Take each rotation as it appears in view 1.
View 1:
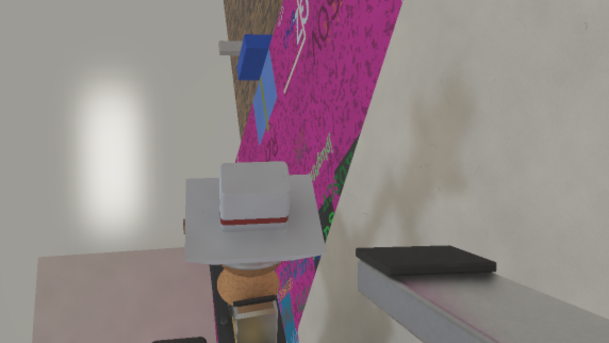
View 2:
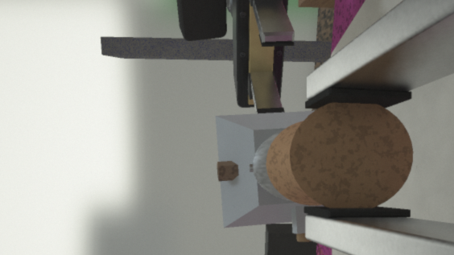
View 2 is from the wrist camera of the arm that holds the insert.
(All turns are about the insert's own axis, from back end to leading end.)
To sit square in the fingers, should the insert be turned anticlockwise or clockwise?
Anticlockwise
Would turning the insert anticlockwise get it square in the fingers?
Yes
